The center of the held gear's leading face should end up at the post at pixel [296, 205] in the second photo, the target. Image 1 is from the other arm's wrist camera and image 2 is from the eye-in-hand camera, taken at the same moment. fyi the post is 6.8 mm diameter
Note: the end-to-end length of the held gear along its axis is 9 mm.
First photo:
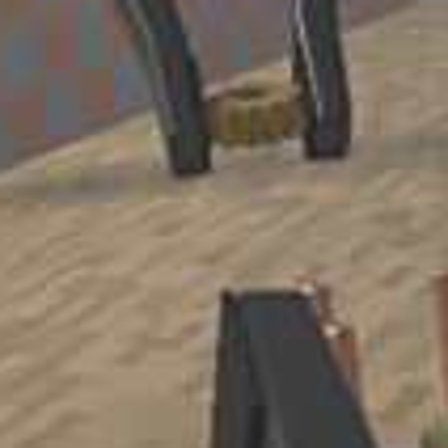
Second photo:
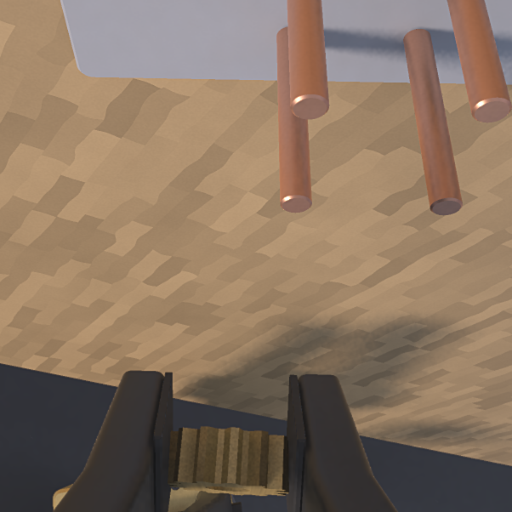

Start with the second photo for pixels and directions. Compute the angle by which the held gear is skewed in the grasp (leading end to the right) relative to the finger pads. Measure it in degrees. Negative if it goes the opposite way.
3

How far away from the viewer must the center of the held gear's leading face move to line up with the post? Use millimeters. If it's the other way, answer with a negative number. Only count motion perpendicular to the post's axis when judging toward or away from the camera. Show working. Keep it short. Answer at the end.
The second photo: leading end at (231, 437), post at (296, 205)
The first photo: leading end at (258, 132), post at (338, 325)
Let g be the gap along the axis, d the offset away from the second photo's camera, and s the offset to the right in the second photo
s ≈ -13.0 mm
In the second photo it looks 41.7 mm out along the axis: 0.85 g + 0.53 d + 0.03 s = 41.7
In the first photo it looks 41.2 mm out along the axis: 0.95 g - 0.32 d + 0.06 s = 41.2
Solving: g = 46.1 mm, d = 5.5 mm
So: -5.5

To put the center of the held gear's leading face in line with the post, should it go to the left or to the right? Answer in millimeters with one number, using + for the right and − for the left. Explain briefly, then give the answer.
Leading end at (231, 437), post at (296, 205)
Gap along the axis ≈ 46.2 mm
Pushed straight on, it lands at (235, 219)
Its miss has a component of 60.7 px to the left
Scale that way ≈ 4.67 px/mm
Offset = 60.7 / 4.67 = 13.0 mm
So: 13.0

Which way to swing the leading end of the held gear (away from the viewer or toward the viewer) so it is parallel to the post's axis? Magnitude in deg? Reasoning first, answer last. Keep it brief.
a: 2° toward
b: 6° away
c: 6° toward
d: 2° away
Leading end at (231, 437)
10 mm back along its center line: (227, 497)
If it were straight, that would be at (230, 496)
The difference has a component of 1.2 px away from the viewer
At about 1.15 px/mm, that's 1.2 / 1.15 = 1.0 mm
Its rear end leans asin(1.0 / 10) = 6° that way, so its leading end points toward the viewer
So: b

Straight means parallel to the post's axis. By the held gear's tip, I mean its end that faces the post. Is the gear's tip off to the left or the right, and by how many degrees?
The right, 3°

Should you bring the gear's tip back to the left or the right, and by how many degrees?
The left, 3°

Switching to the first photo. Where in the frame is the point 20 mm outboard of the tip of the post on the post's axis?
(327, 236)

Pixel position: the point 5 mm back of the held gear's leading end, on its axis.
(254, 111)

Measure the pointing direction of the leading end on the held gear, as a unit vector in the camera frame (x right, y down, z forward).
[0.19, 0.98, 0.12]

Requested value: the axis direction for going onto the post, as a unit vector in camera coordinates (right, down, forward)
[0.13, 0.99, 0.02]

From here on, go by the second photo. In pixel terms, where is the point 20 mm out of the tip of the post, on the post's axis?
(299, 292)

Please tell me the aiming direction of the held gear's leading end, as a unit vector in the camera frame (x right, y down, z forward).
[0.07, -0.88, 0.47]

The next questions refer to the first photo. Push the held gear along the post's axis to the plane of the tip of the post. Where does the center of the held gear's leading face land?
(285, 341)

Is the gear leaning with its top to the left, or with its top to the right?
Top to the left

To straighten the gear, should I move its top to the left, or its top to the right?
Top to the right
